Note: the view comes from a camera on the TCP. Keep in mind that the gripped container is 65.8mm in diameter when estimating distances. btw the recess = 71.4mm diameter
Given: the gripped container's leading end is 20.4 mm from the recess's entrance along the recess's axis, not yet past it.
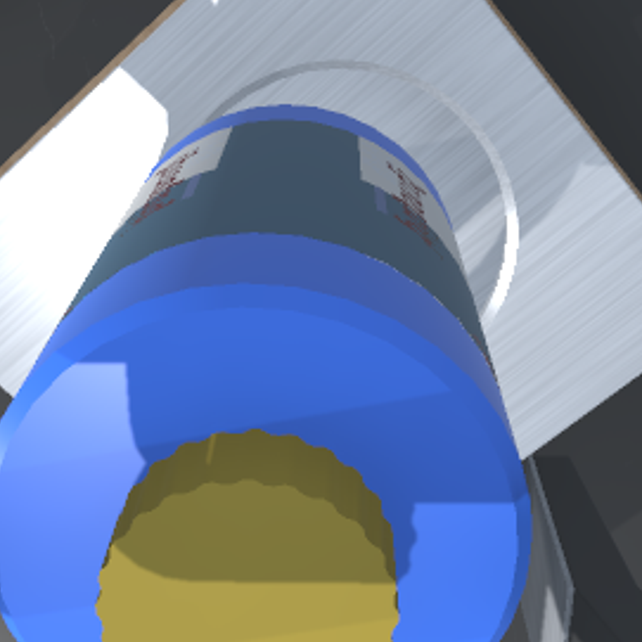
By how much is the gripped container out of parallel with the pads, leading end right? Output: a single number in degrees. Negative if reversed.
0

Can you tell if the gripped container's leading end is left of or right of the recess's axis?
left

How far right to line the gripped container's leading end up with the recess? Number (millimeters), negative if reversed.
+9.9

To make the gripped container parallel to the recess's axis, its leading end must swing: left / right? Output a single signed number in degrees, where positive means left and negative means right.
0
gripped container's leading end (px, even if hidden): (289, 271)
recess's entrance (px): (340, 242)
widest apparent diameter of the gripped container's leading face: 314 px
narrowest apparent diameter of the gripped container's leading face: 298 px
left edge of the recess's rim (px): (172, 231)
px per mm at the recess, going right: 4.7
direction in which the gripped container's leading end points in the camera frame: [0.00, -0.42, 0.91]
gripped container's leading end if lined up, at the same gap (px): (340, 273)
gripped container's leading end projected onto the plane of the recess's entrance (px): (293, 241)
